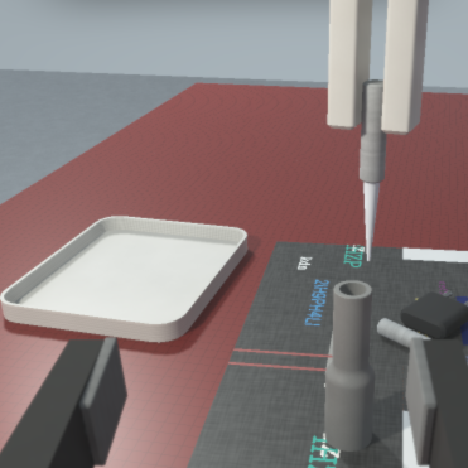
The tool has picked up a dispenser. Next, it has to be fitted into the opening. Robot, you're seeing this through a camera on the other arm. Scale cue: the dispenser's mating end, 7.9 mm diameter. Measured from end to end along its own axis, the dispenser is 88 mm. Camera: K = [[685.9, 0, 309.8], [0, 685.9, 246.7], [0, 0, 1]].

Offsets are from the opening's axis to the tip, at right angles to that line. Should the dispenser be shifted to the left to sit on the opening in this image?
Yes
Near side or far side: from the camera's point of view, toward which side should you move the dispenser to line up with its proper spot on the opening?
Near side
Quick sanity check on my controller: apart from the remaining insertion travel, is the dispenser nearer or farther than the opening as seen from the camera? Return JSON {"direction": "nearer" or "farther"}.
{"direction": "farther"}
